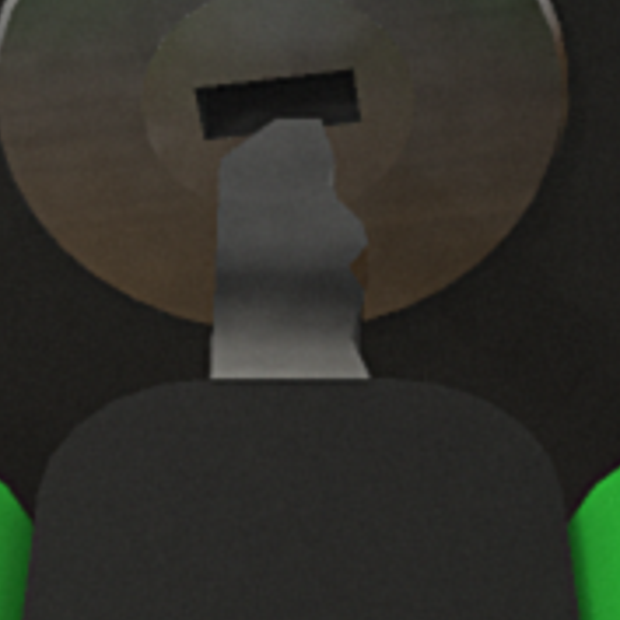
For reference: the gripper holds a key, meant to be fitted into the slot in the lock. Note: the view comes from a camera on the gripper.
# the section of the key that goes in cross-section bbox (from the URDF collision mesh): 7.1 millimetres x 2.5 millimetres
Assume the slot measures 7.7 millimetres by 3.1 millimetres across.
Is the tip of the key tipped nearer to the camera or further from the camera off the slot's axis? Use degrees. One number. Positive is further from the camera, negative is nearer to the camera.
-2

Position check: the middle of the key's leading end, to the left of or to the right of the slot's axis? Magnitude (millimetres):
right, 0.9 mm

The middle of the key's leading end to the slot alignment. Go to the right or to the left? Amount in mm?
left, 0.9 mm

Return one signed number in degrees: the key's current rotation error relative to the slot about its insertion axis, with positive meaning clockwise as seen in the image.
8

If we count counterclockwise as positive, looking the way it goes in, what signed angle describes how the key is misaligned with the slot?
-8°

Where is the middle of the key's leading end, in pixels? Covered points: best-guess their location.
[297, 141]

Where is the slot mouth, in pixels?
[278, 104]

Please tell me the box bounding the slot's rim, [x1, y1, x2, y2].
[194, 68, 361, 140]

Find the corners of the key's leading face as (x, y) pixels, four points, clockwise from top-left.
[275, 119], [320, 119], [320, 162], [275, 163]

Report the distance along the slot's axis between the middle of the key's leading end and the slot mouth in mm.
3.3 mm

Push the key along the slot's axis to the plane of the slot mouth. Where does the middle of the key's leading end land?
[298, 102]
